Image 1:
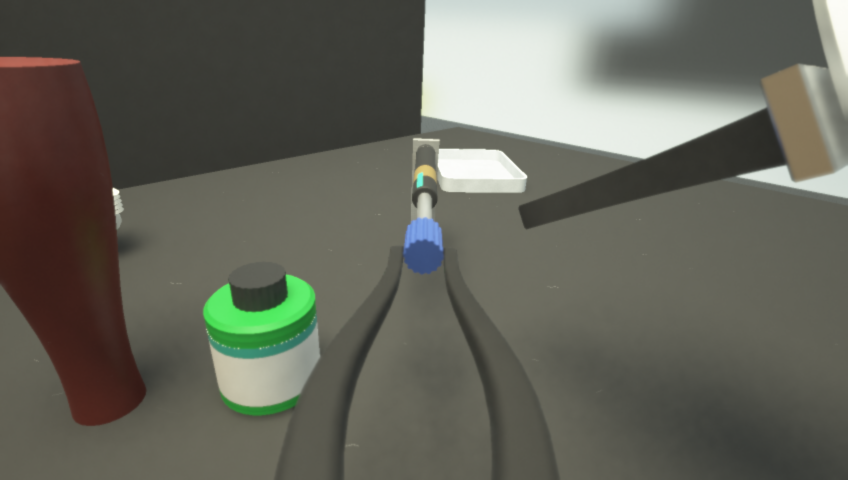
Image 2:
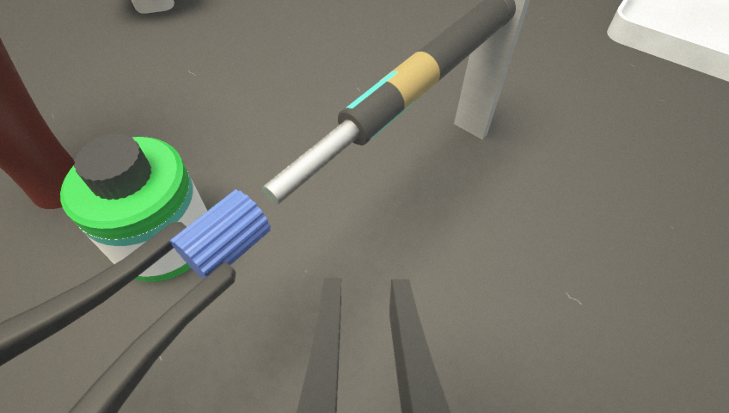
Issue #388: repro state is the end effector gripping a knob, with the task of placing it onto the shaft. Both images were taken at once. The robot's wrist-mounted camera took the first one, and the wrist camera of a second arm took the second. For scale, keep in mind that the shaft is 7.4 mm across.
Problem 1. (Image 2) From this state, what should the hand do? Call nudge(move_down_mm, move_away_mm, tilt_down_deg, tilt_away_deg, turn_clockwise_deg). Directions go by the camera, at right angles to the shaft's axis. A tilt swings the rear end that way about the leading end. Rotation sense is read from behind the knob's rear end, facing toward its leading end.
nudge(0.0, 0.0, 0, 0, 0)
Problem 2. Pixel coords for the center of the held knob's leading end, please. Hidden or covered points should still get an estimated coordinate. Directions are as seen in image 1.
(423, 233)
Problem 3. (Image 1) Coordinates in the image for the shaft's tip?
(424, 226)
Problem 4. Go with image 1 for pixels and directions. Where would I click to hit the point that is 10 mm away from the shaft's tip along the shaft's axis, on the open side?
(423, 235)
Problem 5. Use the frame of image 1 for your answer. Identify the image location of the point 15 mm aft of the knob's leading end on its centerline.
(423, 248)
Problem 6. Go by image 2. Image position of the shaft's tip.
(270, 195)
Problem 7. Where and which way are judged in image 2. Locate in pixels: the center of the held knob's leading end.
(252, 210)
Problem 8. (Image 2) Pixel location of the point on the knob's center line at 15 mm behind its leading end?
(212, 243)
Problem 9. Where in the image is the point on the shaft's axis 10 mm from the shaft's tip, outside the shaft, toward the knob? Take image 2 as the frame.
(245, 216)
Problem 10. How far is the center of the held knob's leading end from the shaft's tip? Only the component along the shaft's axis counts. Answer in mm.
7 mm
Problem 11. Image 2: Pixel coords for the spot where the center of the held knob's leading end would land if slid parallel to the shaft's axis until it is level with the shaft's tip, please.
(270, 195)
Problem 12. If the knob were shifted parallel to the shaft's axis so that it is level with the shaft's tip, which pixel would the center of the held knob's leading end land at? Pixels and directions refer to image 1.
(424, 227)
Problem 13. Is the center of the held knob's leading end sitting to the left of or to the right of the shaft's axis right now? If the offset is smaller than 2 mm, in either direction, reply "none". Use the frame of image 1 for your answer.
none
